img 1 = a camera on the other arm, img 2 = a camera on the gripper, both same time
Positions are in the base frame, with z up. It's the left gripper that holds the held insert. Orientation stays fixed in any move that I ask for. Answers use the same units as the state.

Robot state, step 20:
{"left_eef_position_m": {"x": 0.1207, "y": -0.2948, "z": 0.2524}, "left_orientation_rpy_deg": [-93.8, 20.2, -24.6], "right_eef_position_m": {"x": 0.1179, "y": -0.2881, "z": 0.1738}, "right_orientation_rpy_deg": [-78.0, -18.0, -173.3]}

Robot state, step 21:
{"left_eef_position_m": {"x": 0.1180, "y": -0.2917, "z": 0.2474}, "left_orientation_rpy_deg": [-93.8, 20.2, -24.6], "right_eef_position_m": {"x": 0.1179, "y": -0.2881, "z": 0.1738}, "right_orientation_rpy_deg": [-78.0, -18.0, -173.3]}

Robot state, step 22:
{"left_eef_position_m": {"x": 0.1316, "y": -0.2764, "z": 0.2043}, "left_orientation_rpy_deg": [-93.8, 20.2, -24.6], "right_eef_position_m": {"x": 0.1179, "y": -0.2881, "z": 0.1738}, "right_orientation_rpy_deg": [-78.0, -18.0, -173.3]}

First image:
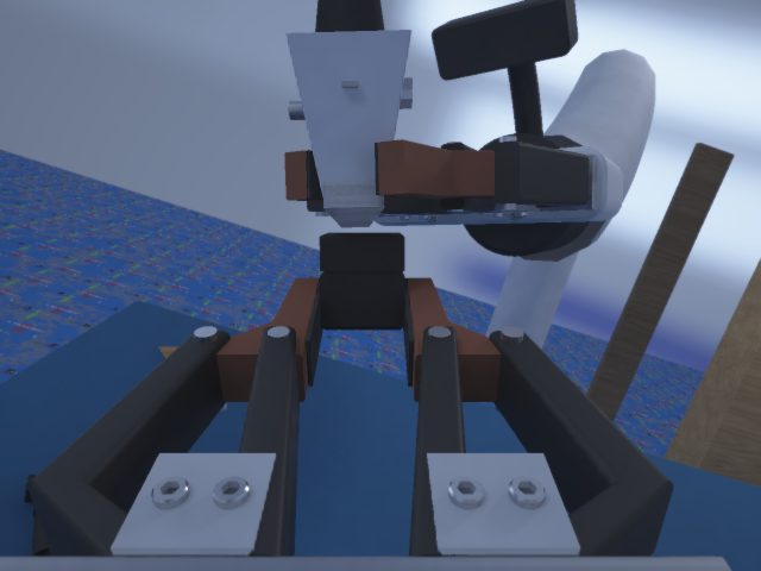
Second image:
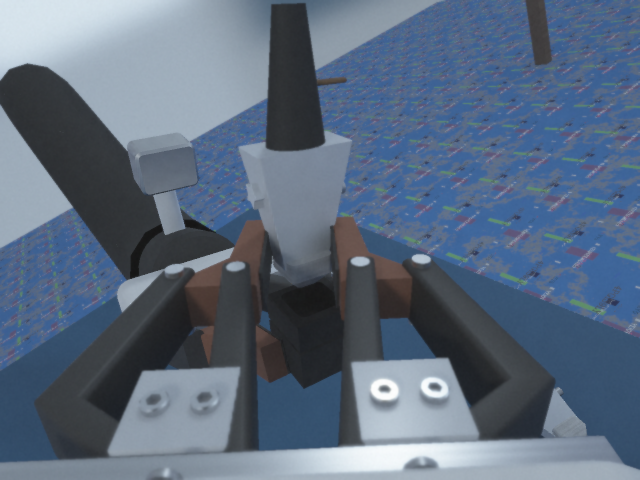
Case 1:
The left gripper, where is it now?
{"x": 0.1316, "y": -0.2764, "z": 0.2043}
